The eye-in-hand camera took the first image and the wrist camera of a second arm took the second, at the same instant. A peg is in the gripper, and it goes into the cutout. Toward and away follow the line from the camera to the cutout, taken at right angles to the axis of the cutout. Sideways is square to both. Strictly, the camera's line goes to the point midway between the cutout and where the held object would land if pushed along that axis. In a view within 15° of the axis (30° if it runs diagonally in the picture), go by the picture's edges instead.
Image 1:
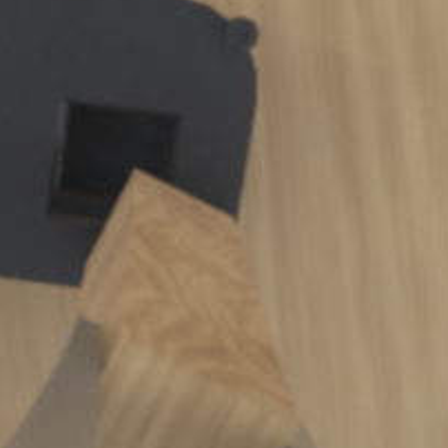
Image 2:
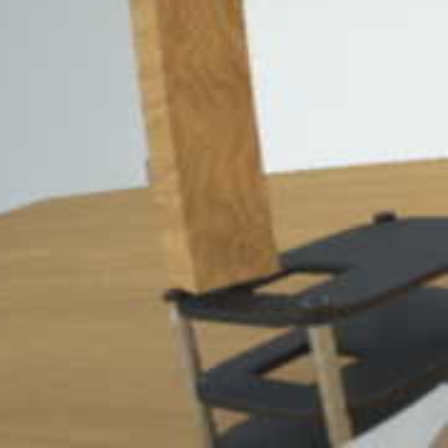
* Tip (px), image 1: (159, 240)
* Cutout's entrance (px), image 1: (113, 166)
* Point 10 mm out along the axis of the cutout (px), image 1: (113, 176)
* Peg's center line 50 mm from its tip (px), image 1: (161, 332)
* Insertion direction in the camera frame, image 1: [-0.01, -0.20, 0.98]
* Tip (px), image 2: (223, 278)
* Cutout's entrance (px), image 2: (292, 277)
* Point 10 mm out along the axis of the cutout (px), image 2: (285, 236)
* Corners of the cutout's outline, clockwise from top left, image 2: (229, 288), (294, 263), (356, 266), (291, 293)
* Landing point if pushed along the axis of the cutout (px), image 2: (225, 287)
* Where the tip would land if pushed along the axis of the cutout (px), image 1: (158, 237)
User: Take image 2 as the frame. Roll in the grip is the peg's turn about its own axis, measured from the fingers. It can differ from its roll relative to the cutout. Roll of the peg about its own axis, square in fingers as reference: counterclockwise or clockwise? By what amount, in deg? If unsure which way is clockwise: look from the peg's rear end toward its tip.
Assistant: Clockwise, 3°
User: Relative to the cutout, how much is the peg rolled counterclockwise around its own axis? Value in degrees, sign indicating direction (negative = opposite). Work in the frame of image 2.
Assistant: -19
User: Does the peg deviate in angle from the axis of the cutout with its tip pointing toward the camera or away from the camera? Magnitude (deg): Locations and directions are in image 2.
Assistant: Toward, 2°
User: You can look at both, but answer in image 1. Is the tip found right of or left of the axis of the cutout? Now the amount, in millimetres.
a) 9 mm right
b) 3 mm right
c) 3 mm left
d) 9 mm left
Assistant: a
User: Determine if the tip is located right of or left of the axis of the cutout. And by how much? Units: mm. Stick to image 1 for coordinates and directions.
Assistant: Right, 9 mm
